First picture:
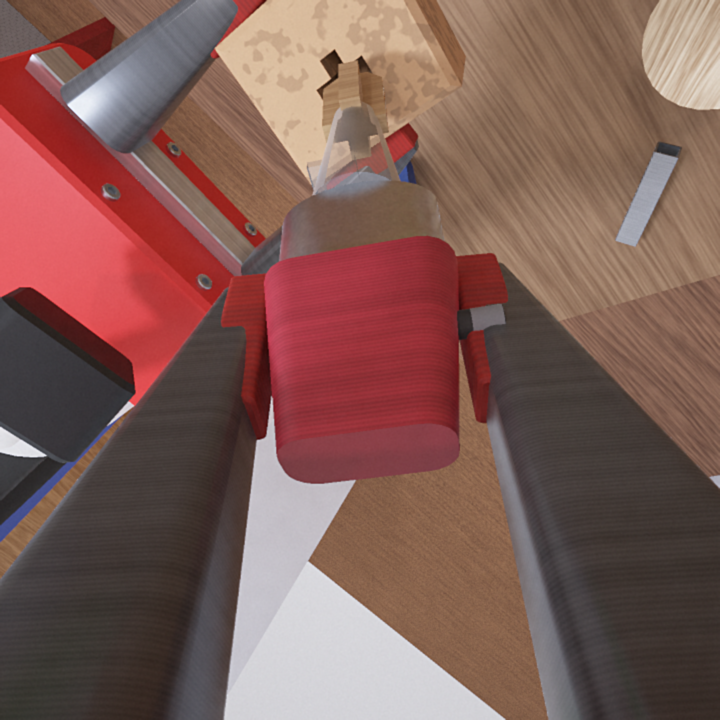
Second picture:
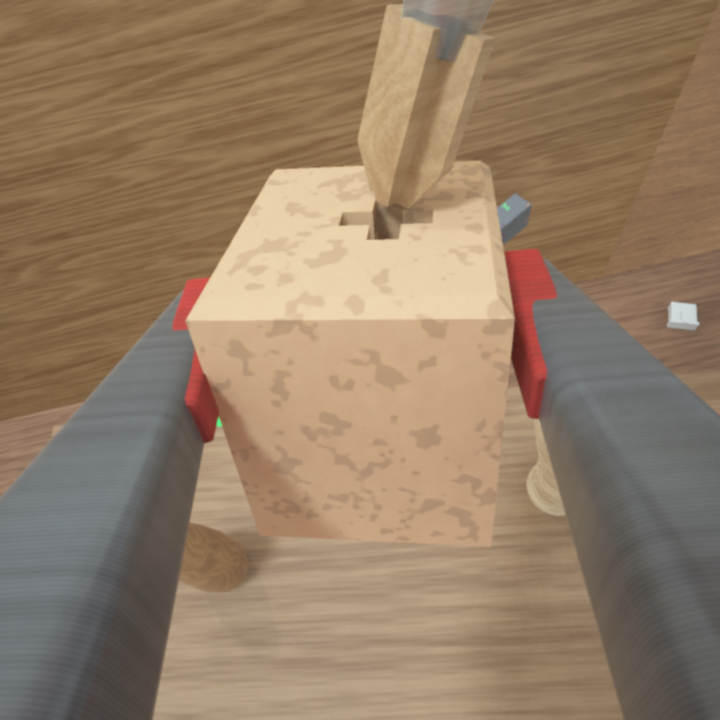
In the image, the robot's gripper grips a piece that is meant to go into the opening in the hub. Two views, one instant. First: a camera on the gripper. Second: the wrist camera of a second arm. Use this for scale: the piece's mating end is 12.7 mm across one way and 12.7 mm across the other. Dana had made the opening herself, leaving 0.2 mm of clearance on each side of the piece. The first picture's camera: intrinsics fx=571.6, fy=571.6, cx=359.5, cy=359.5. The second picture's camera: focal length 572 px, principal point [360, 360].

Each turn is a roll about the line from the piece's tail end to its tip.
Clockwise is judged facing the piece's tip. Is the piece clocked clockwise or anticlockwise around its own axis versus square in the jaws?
clockwise
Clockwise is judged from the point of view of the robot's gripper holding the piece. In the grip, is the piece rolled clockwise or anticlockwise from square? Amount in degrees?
anticlockwise, 6°
